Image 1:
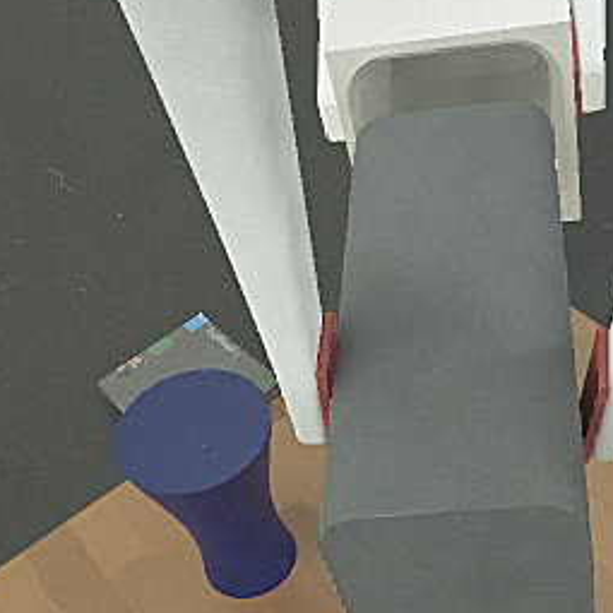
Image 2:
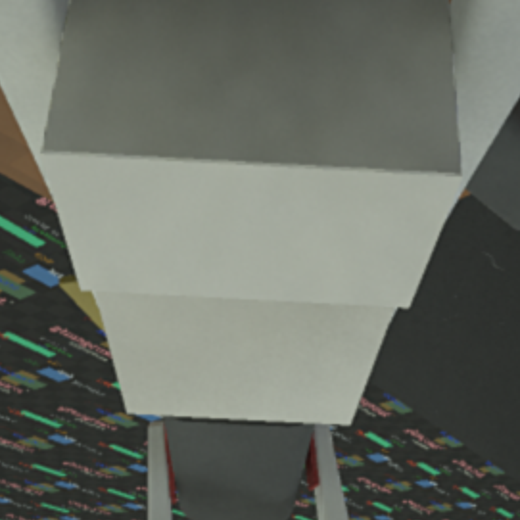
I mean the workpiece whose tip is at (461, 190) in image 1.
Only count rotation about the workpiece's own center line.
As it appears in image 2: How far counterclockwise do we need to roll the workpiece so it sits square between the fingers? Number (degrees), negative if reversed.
+9

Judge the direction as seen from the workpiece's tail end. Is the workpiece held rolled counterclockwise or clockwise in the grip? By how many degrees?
counterclockwise, 9 degrees

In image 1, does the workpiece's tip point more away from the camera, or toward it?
away

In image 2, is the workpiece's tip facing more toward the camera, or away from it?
toward

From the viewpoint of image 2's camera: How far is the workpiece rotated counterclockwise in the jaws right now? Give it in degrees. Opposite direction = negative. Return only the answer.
-9

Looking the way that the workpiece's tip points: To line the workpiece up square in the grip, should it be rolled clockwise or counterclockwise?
clockwise
